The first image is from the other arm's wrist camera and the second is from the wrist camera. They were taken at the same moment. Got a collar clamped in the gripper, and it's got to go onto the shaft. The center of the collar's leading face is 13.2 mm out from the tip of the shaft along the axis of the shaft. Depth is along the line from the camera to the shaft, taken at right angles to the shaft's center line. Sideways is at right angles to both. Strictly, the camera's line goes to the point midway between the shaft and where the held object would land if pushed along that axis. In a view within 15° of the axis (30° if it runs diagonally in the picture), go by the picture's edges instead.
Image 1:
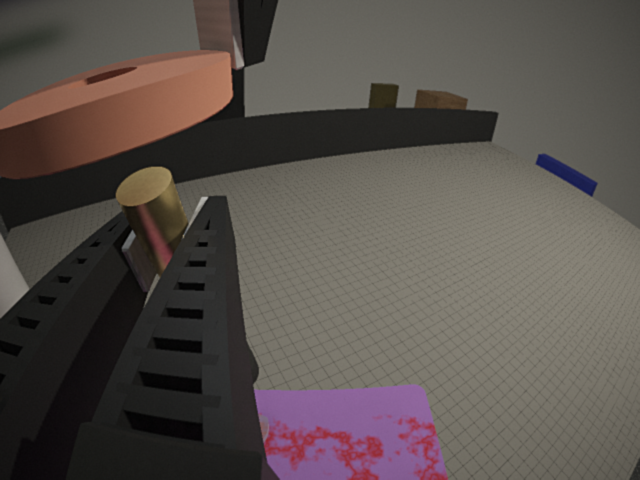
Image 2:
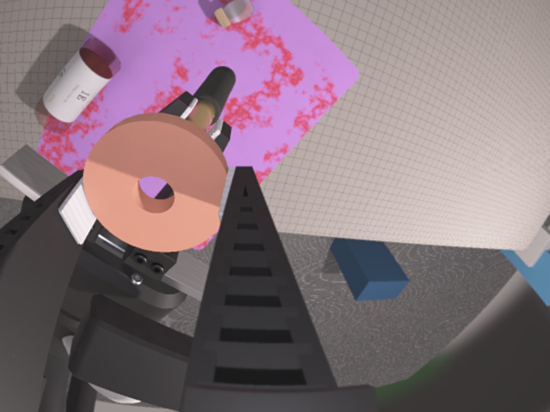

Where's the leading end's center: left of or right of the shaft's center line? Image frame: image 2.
left
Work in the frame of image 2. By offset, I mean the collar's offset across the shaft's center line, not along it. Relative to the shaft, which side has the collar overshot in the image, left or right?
Left
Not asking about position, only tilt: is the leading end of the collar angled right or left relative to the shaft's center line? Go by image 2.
left
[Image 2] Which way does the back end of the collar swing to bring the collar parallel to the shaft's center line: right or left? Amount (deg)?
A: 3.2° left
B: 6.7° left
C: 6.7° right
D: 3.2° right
A
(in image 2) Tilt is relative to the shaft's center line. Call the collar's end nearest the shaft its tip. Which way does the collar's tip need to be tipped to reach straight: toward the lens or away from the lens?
Toward the lens, by 8.8°.
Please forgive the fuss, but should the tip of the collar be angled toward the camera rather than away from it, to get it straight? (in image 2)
Yes
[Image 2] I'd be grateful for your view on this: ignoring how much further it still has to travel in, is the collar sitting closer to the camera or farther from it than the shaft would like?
closer
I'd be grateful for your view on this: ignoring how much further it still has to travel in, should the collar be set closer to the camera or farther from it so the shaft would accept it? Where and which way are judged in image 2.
farther
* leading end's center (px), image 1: x=109, y=115
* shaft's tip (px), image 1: x=143, y=185
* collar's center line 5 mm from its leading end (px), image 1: x=103, y=84
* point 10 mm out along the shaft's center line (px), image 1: x=123, y=134
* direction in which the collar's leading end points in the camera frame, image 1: [-0.03, 0.77, 0.64]
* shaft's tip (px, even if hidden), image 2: x=176, y=159
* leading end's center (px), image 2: x=158, y=182
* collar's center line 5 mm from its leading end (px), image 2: x=154, y=193
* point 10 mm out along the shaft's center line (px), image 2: x=166, y=179
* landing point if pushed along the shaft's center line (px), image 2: x=172, y=155
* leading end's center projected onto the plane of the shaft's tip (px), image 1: x=136, y=184
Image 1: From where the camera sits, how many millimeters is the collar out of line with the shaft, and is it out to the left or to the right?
1.0 mm, to the left
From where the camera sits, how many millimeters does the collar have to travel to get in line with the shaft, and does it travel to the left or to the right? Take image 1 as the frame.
1.0 mm, to the right
